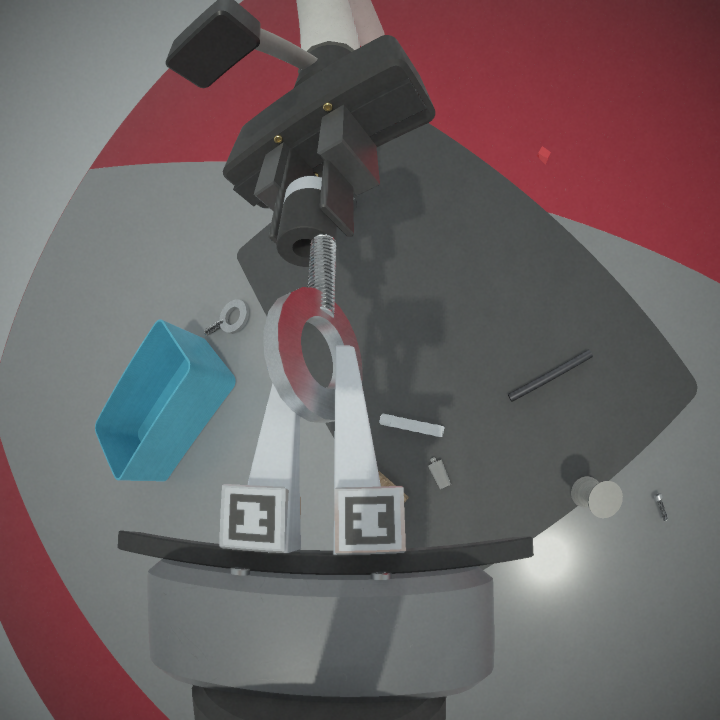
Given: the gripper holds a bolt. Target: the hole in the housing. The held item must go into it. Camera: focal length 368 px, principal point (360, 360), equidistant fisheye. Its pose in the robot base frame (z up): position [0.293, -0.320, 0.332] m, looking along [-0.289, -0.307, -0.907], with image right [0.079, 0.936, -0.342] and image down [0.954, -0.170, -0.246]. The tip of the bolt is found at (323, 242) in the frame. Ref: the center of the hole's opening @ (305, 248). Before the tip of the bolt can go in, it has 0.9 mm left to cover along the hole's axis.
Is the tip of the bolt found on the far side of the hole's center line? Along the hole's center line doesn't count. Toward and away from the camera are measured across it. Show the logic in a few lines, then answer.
Leading end at (323, 242), hole at (305, 248)
Gap along the axis ≈ 0.9 mm
Pushed straight in, it lands at (323, 240)
Its miss has a component of 8.8 px towards the camera
Scale that way ≈ 1.75 px/mm
Offset = 8.8 / 1.75 = 5.0 mm
=> No

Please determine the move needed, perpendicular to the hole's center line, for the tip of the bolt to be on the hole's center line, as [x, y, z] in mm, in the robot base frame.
[0.2, -8.3, -1.1]

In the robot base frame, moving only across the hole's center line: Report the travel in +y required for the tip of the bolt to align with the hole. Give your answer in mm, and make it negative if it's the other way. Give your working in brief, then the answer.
Move right ≈ -6.7 mm, along [0.08, 0.87, -0.48]
Move away from the camera ≈ 5.0 mm, along [0.15, -0.49, -0.86]
y: -6.7 × 0.87 + 5.0 × -0.49 = -8.3 mm
=> -8.3

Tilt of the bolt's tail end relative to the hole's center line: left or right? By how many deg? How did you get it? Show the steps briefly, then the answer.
Leading end at (323, 242)
50 mm back along its center line: (318, 361)
If it were straight, that would be at (318, 358)
The difference has a component of 0.3 px right
At about 3.18 px/mm, that's 0.3 / 3.18 = 0.1 mm
Its tail end leans asin(0.1 / 50) = 0° that way
=> 0 degrees

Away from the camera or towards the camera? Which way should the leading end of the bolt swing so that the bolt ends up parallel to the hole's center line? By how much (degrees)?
2 degrees away

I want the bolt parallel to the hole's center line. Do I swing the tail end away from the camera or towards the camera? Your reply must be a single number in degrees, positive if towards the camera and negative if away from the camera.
2

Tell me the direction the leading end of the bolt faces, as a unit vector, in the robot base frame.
[-0.99, 0.02, -0.14]

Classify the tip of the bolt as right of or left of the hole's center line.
Right

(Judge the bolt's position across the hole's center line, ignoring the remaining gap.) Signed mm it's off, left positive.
-6.7 mm
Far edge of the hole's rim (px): (305, 257)
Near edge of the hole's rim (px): (306, 238)
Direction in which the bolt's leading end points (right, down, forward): [-0.01, -0.91, 0.41]
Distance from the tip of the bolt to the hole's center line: 8.4 mm
